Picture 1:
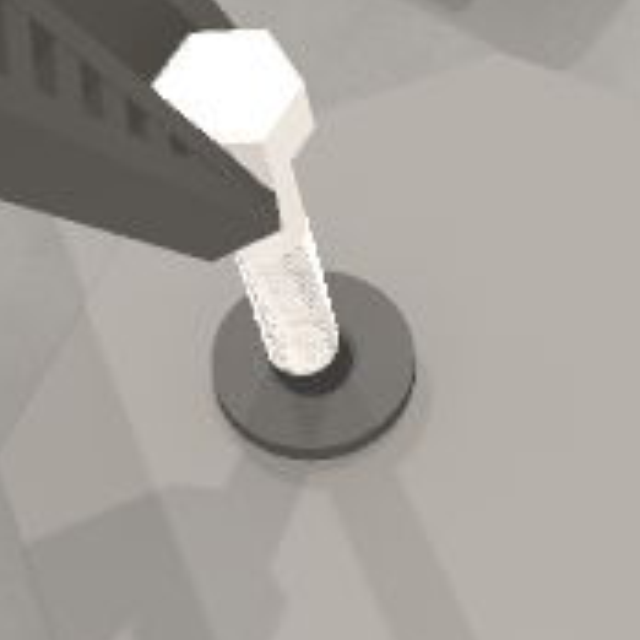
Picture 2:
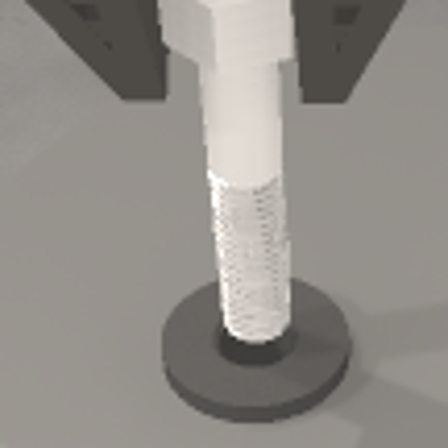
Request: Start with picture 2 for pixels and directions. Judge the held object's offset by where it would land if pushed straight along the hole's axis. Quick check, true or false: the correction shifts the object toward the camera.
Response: False

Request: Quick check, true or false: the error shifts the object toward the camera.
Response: True

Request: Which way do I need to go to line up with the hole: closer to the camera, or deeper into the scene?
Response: Deeper into the scene.

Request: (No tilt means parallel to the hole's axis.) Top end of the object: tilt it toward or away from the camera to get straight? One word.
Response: away
